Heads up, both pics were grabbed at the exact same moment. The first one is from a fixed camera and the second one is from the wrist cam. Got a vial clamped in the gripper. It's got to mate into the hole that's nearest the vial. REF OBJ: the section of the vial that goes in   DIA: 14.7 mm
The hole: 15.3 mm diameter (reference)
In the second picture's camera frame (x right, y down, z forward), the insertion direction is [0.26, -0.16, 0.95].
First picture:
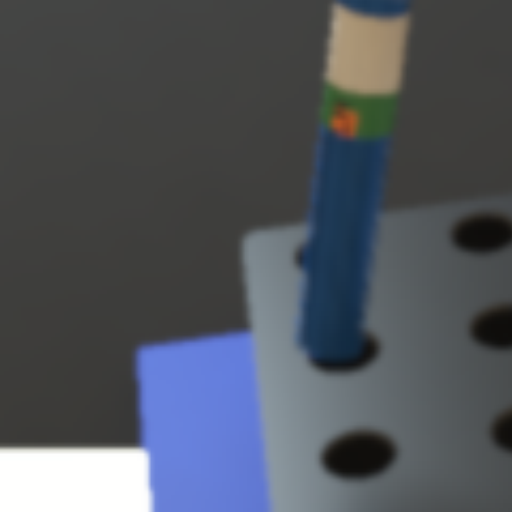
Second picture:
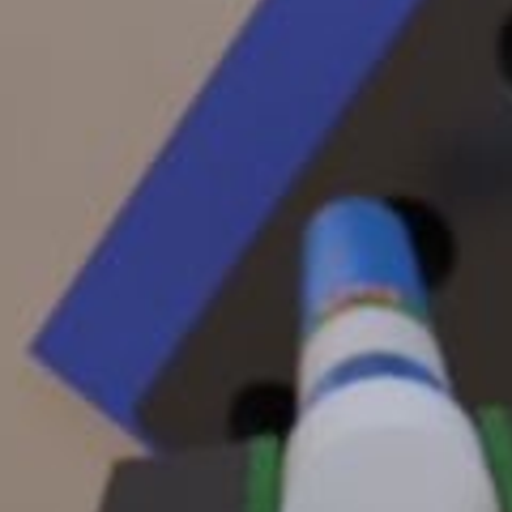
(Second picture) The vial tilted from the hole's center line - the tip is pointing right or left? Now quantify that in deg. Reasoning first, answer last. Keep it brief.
Tip at (355, 249)
50 mm back along its center line: (367, 348)
If it were straight, that would be at (220, 349)
The difference has a component of 140.1 px right
At about 8.64 px/mm, that's 140.1 / 8.64 = 16.2 mm
Its rear end leans asin(16.2 / 50) = 19° that way, so its tip points left
So: Left, 19°
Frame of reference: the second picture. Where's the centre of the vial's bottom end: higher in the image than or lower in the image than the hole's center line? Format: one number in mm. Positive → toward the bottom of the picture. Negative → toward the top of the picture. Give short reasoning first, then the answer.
Tip at (355, 249), hole at (403, 250)
Gap along the axis ≈ 26.3 mm
Pushed straight in, it lands at (407, 211)
Its miss has a component of 39.0 px toward the top of the picture
Scale that way ≈ 6.47 px/mm
Offset = 39.0 / 6.47 = 6.0 mm
So: -6.0
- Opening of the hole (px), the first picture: (359, 454)
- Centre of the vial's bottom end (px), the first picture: (328, 348)
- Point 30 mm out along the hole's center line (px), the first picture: (341, 347)
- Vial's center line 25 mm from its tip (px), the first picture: (342, 241)
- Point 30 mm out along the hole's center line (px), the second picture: (343, 298)
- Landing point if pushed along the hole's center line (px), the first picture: (343, 441)
